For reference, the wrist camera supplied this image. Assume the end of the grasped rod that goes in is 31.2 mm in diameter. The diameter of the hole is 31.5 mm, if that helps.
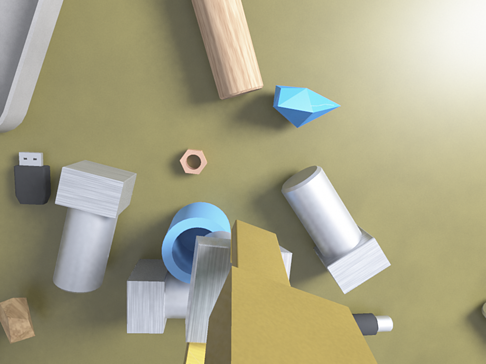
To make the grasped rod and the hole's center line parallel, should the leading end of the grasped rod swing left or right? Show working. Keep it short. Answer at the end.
Leading end at (219, 256)
30 mm back along its center line: (225, 267)
If it were straight, that would be at (220, 278)
The difference has a component of 4.5 px right
At about 1.94 px/mm, that's 4.5 / 1.94 = 2.3 mm
Its tail end leans asin(2.3 / 30) = 4° that way, so its leading end points left
Answer: right

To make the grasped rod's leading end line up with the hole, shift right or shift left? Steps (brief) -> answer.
Leading end at (219, 256), hole at (197, 251)
Gap along the axis ≈ 9.6 mm
Pushed straight in, it lands at (219, 250)
Its miss has a component of 22.0 px right
Scale that way ≈ 1.61 px/mm
Offset = 22.0 / 1.61 = 13.7 mm
Answer: left

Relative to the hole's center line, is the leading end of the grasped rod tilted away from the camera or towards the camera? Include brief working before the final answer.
Leading end at (219, 256)
30 mm back along its center line: (225, 267)
If it were straight, that would be at (220, 278)
The difference has a component of 10.7 px towards the camera
At about 1.82 px/mm, that's 10.7 / 1.82 = 5.9 mm
Its tail end leans asin(5.9 / 30) = 11° that way, so its leading end points away from the camera
Answer: away

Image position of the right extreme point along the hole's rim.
(222, 252)

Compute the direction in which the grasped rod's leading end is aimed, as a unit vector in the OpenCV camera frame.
[-0.16, 0.02, 0.99]

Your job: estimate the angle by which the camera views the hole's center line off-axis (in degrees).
21 degrees

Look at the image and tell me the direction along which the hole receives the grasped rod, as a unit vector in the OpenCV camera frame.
[-0.07, -0.18, 0.98]

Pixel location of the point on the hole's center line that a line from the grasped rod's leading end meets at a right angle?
(196, 257)
